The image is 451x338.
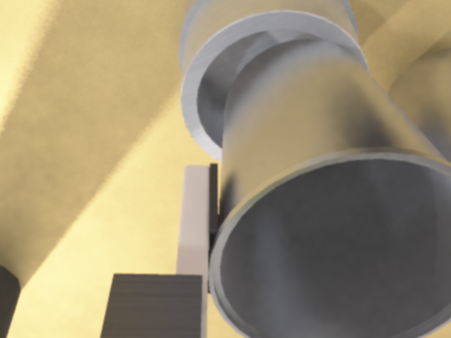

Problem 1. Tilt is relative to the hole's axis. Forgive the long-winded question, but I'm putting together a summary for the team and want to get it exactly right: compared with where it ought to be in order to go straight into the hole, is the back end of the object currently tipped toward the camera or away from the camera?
Toward

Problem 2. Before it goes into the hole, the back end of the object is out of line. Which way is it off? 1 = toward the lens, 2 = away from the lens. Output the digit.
1

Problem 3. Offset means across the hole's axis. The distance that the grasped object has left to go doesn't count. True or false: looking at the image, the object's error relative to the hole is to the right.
True

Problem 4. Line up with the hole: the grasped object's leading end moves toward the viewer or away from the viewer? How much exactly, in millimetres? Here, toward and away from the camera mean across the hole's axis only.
toward, 2.7 mm

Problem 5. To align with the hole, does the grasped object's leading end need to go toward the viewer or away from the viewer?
toward

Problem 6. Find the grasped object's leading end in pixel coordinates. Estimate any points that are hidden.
[297, 111]

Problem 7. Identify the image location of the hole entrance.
[273, 103]

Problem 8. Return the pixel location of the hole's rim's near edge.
[260, 31]

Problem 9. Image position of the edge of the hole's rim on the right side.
[353, 86]

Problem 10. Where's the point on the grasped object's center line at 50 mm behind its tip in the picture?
[326, 201]

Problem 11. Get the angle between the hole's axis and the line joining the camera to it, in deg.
34 degrees

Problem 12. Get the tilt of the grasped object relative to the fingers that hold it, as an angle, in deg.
2 degrees

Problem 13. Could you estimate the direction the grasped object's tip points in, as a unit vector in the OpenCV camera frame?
[0.00, -0.63, 0.78]

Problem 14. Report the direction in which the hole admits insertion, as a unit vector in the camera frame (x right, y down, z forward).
[0.02, -0.73, 0.69]

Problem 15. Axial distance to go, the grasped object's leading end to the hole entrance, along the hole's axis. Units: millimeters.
3.5 mm

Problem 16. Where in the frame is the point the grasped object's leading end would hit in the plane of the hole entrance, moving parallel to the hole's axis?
[295, 105]
